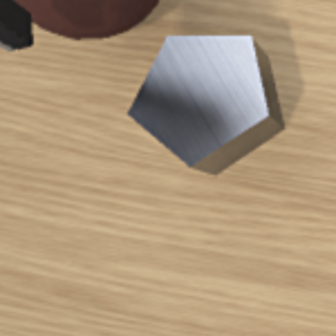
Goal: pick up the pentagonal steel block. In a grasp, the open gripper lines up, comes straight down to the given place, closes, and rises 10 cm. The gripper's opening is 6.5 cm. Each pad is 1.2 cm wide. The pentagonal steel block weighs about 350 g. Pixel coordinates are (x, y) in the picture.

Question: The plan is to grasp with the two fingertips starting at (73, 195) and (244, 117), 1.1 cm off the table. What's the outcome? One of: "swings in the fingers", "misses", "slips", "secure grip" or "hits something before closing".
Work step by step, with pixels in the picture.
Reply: Way in: a finger hits the pentagonal steel block at (228, 95).
Answer: hits something before closing
